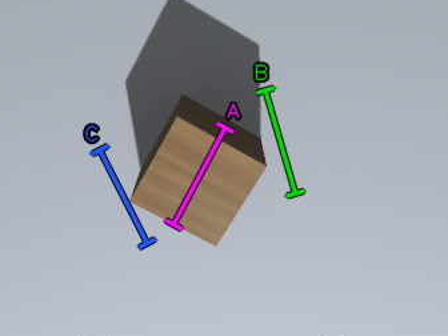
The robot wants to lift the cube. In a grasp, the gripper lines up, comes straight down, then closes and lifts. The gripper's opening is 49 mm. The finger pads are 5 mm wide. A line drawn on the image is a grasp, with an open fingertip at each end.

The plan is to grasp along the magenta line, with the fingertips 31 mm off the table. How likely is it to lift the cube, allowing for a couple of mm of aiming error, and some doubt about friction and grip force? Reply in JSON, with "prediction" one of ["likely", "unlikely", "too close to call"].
{"prediction": "likely"}
